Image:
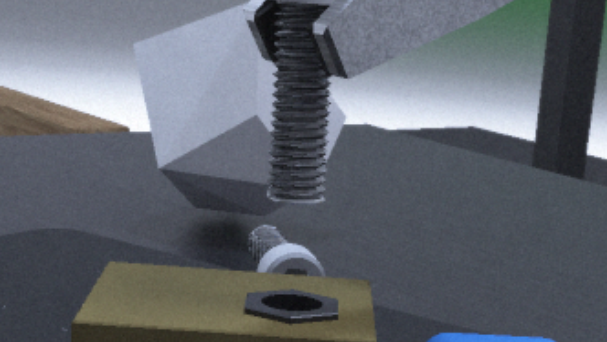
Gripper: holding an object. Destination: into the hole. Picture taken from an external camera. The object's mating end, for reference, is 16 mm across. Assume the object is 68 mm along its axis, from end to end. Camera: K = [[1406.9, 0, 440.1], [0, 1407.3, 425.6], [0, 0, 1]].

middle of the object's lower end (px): [295, 199]
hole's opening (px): [292, 302]
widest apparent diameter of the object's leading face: 53 px
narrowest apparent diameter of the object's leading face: 11 px
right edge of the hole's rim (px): [322, 304]
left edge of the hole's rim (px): [261, 300]
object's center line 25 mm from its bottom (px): [300, 105]
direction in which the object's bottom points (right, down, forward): [-0.09, 0.94, 0.34]
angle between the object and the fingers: 58 degrees
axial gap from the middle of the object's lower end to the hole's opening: 29.9 mm
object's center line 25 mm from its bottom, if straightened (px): [301, 106]
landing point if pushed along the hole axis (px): [289, 305]
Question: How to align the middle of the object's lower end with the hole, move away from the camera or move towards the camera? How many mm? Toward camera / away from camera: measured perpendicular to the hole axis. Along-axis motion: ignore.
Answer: 3.7 mm away
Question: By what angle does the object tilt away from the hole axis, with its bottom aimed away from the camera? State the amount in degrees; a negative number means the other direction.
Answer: 0
